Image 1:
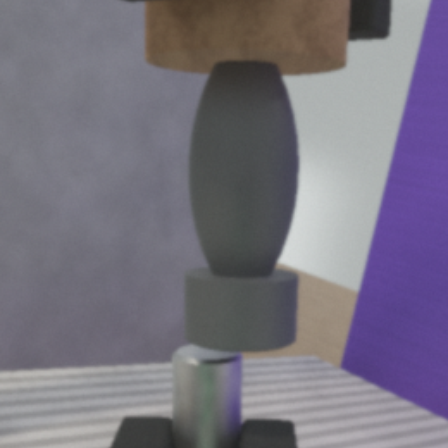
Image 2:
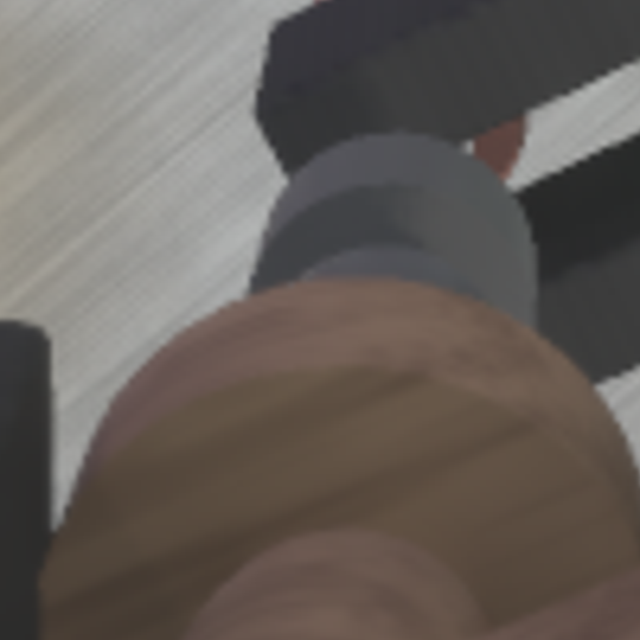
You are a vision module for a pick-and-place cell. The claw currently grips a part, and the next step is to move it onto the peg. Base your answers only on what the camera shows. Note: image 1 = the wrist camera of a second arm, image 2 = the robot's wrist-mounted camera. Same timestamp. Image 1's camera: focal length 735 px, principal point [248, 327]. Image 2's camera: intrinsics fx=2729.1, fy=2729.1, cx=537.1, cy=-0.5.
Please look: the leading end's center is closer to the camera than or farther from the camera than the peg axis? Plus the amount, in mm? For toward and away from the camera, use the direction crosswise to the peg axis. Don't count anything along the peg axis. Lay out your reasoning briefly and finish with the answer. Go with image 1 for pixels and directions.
Image 1: leading end at [240, 339], peg at [207, 351]
Image 2: leading end at [397, 261], peg at [376, 339]
Let g be the gap along the axis, d the offset away from image 1's camera, and s the offset to the right in image 1
s ≈ 4.4 mm
In image 1 it looks 1.7 mm out along the axis: 0.97 g + 0.25 d - 0.01 s = 1.7
In image 2 it looks 0.6 mm across the axis (right is positive): -0.81 d - 0.58 s = 0.6
Solving: g = 2.8 mm, d = -3.9 mm
So: 3.9 mm closer
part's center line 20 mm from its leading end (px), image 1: [243, 186]
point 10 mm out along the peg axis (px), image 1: [208, 280]
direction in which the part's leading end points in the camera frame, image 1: [-0.02, 0.98, 0.22]
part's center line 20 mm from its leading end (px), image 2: [378, 409]
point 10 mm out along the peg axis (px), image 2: [366, 411]
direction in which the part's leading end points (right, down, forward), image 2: [-0.01, -0.26, 0.97]
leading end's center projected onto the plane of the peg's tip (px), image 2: [399, 244]
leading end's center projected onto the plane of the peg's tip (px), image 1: [239, 358]
